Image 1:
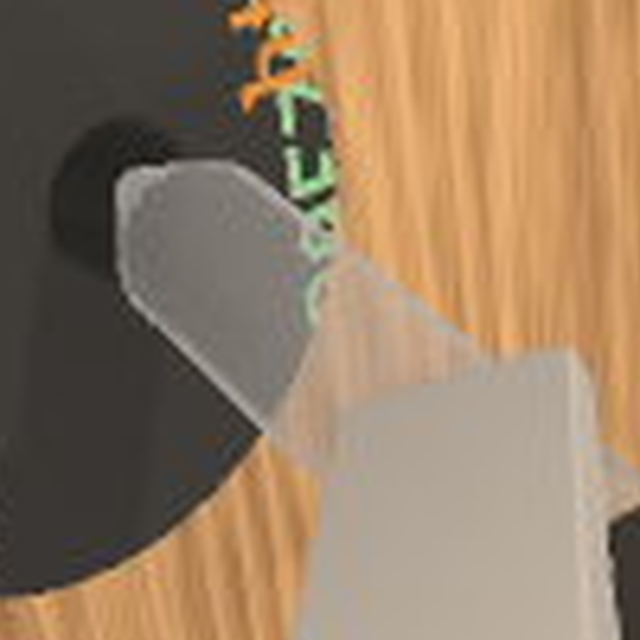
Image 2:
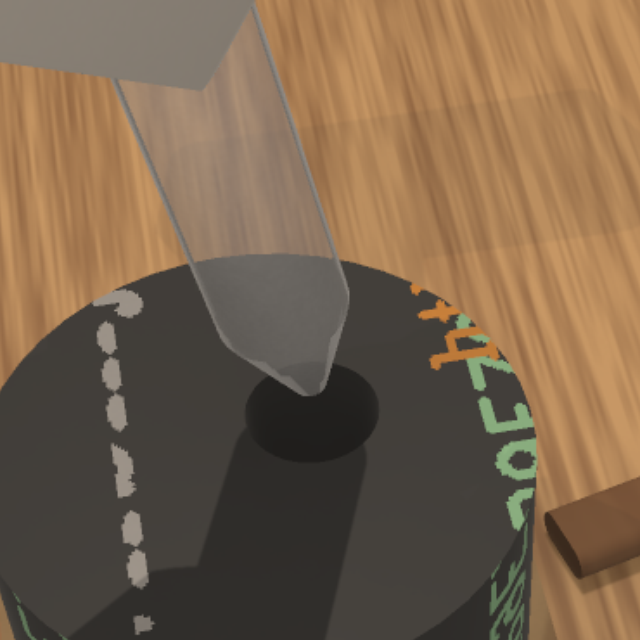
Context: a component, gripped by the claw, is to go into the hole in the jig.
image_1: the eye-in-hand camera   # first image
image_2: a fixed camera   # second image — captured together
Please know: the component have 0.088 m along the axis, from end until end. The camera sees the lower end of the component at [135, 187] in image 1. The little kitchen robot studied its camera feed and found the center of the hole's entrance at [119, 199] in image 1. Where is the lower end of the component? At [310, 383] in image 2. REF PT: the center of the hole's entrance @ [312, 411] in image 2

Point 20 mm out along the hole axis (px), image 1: [251, 262]
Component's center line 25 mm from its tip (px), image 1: [263, 300]
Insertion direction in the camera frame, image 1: [-0.70, -0.32, 0.64]
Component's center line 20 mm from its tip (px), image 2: [266, 265]
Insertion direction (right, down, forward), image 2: [0.04, 0.58, 0.81]
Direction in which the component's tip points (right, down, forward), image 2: [0.21, 0.51, 0.84]
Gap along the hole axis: 2.7 mm
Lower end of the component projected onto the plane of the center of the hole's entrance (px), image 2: [312, 399]
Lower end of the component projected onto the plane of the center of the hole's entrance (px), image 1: [119, 180]

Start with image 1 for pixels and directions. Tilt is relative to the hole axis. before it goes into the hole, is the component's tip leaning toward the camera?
no

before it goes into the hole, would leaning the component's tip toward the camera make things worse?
no

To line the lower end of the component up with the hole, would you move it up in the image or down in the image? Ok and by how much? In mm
Down, 1.5 mm

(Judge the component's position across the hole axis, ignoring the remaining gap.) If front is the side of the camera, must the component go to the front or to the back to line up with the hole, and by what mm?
To the back, 0.9 mm.

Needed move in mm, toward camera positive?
-0.9 mm

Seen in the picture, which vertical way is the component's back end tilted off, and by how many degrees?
Down, 9°

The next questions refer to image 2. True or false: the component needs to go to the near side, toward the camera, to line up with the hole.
True
